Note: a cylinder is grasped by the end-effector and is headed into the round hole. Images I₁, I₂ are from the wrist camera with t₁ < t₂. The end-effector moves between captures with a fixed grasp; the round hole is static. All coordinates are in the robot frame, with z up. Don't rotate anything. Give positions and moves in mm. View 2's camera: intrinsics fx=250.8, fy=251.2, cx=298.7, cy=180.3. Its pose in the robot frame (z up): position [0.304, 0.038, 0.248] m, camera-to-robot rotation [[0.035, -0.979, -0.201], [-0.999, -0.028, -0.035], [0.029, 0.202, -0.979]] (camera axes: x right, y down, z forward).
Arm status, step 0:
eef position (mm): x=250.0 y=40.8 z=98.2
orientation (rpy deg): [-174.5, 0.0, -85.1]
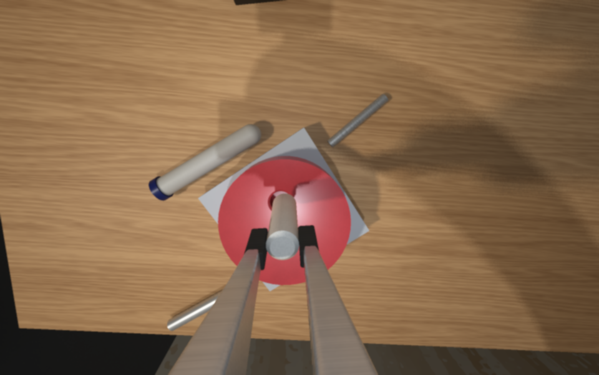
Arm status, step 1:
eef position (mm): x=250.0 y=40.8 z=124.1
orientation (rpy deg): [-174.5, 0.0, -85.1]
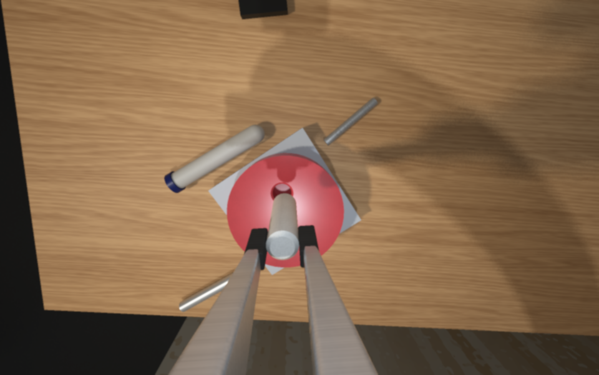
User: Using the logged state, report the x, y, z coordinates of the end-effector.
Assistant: x=250.0 y=40.8 z=124.1
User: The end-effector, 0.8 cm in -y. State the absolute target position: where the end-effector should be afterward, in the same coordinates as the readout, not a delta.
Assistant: x=250.0 y=32.8 z=124.1
